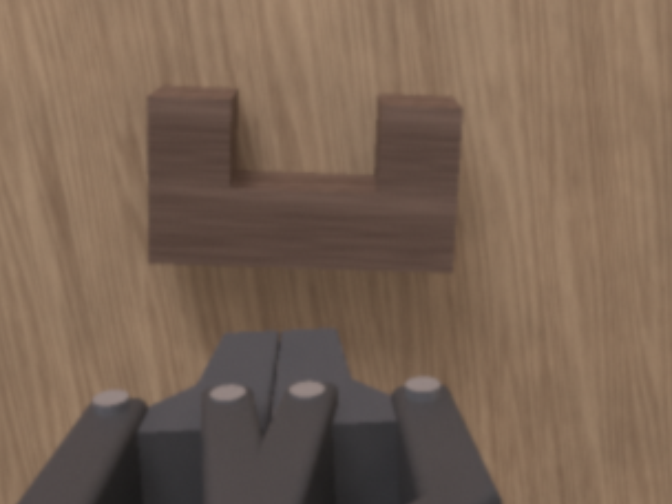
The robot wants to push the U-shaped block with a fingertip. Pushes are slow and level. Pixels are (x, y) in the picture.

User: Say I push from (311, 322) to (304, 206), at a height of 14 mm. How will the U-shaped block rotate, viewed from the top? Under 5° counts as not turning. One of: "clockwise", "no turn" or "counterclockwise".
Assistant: no turn
